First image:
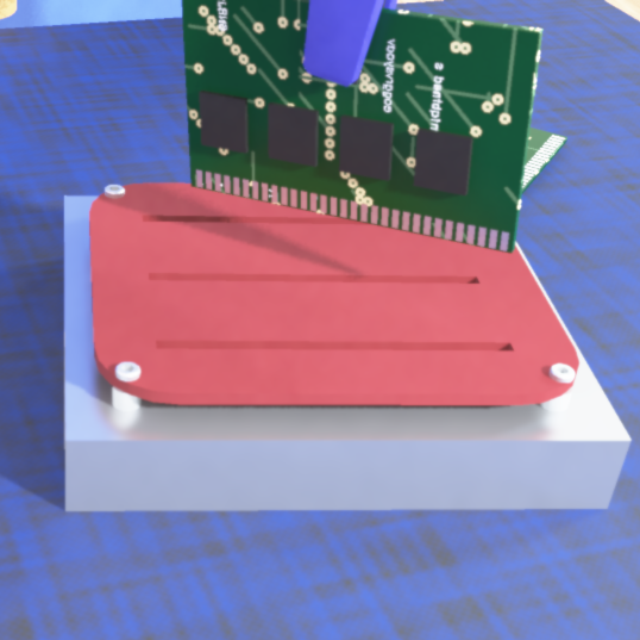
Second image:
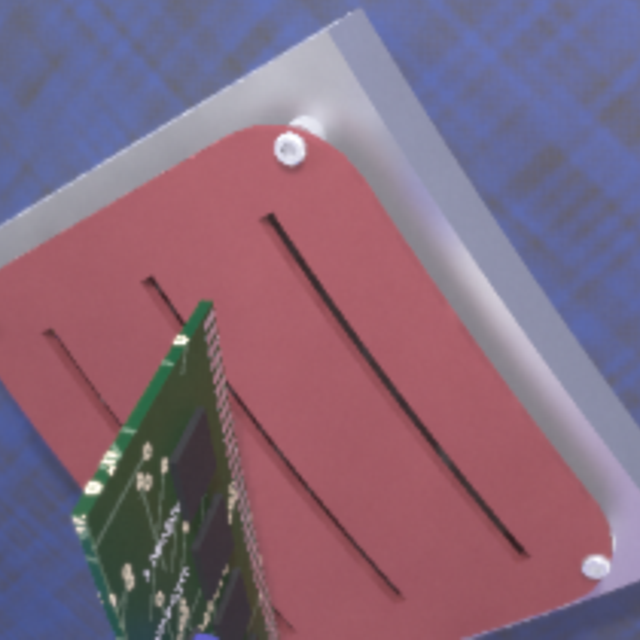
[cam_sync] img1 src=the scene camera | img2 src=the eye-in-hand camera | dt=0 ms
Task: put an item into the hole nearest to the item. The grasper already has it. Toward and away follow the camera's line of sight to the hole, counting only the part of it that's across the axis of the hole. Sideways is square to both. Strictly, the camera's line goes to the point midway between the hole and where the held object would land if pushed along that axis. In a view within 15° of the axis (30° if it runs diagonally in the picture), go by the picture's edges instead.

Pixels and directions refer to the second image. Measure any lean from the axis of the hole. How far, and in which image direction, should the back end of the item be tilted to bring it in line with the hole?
6° to the left
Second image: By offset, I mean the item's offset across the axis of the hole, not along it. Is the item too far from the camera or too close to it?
Too close to the camera, by 3.8 mm.
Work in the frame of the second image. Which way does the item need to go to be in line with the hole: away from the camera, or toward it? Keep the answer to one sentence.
It needs to go away from the camera.
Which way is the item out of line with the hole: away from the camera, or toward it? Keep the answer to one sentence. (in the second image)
It is out of line toward the camera.
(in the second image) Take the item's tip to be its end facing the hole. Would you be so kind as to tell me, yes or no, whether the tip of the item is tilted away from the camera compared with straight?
No
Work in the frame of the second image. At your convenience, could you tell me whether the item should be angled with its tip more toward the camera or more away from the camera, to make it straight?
Away
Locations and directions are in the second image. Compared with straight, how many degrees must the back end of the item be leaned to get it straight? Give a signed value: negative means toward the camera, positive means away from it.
-3°
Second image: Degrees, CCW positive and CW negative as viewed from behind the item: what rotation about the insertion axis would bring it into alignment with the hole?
33°
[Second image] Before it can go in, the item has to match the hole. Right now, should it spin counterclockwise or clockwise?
counterclockwise
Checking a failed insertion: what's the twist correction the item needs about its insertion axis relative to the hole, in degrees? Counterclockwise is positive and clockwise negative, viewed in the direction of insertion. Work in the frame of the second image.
33°
